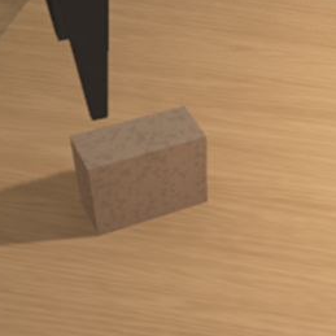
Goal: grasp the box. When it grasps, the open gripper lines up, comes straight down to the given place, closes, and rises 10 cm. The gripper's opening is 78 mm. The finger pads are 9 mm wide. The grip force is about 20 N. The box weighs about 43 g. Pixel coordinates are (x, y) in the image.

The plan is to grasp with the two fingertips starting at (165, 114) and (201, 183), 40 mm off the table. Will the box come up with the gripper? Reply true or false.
true
